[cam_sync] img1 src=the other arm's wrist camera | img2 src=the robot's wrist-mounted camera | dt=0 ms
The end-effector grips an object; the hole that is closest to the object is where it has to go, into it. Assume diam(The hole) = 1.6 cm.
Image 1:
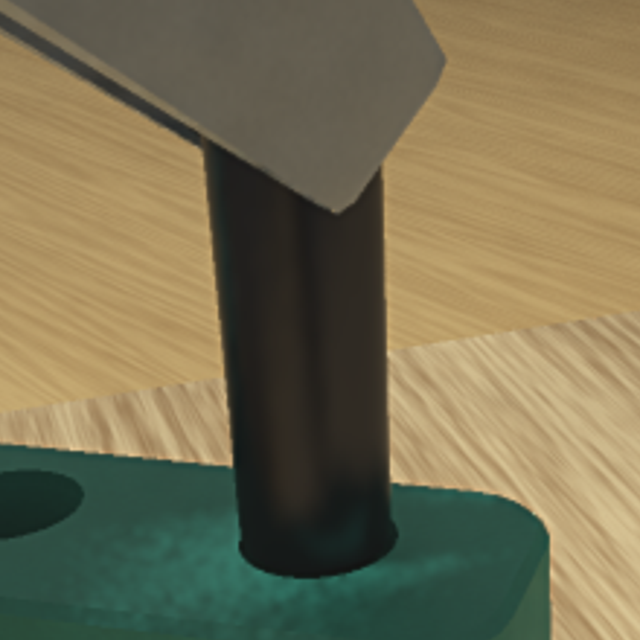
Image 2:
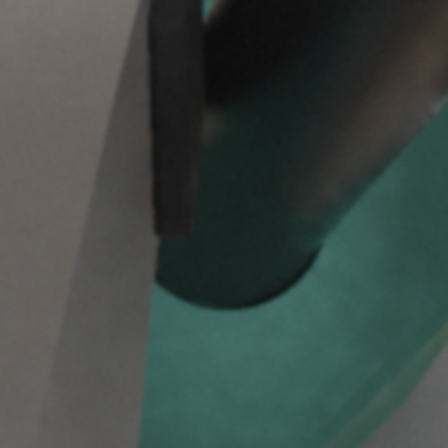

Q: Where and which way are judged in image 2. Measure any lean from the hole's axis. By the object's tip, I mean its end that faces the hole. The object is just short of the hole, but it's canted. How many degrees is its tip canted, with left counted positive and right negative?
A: +6°
